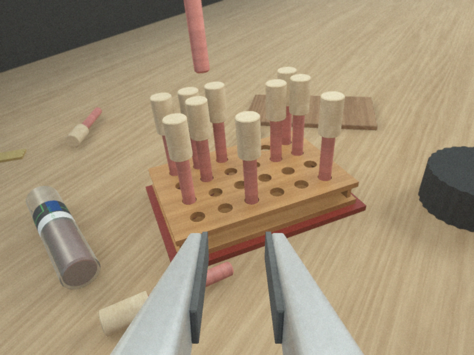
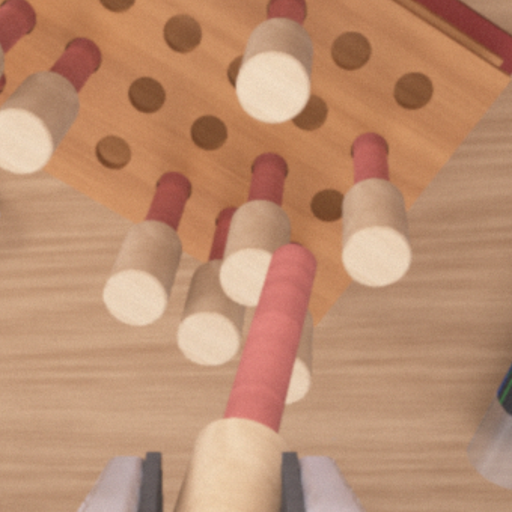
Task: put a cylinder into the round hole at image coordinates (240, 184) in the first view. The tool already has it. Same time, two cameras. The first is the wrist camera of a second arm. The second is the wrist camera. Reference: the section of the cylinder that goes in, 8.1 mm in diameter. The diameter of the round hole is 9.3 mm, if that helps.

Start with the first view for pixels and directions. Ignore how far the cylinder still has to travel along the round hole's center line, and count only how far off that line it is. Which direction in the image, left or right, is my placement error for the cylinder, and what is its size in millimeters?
Left, 15.9 mm
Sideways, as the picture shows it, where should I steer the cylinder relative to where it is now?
Further right
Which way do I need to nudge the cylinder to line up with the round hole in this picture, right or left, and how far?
Right, 15.9 mm
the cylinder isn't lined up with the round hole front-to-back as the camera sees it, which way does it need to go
back, away from the camera
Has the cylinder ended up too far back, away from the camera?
No
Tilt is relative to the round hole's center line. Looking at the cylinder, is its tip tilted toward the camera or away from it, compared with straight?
toward
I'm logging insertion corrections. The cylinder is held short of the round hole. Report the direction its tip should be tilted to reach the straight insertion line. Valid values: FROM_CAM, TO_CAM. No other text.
FROM_CAM
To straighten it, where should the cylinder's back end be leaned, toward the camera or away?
It should be leaned toward the camera.
